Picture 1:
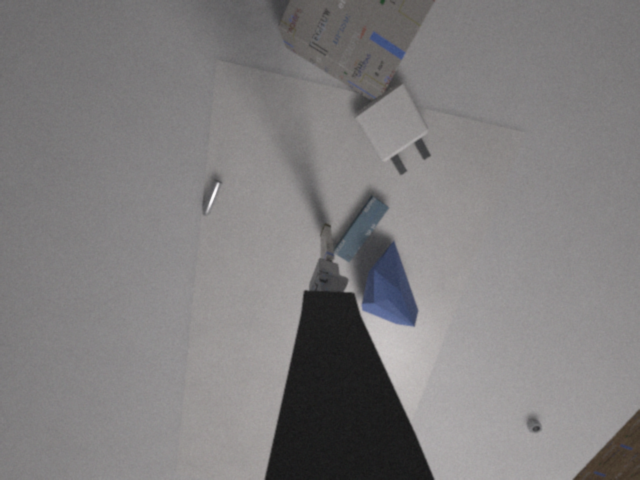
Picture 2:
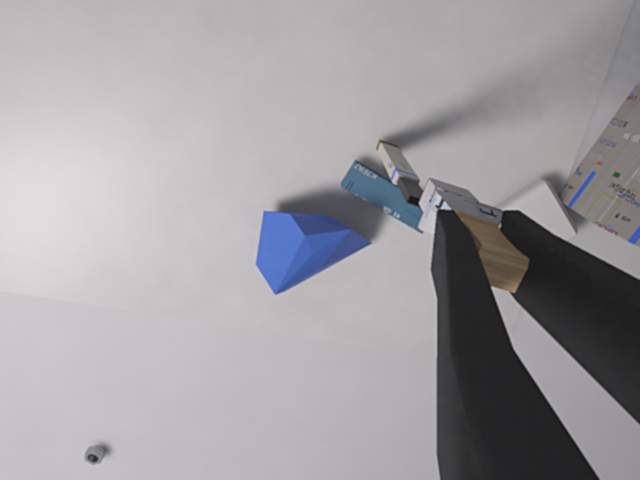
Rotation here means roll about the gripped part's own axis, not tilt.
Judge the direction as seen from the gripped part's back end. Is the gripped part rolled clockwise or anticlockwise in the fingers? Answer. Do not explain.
clockwise

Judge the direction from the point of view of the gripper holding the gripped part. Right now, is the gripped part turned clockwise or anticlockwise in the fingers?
clockwise

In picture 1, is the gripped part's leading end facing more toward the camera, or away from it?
away

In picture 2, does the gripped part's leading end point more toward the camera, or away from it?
away

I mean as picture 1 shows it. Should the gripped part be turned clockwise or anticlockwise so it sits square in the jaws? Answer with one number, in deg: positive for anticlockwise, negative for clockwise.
17

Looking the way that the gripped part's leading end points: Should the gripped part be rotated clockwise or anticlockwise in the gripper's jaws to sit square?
anticlockwise
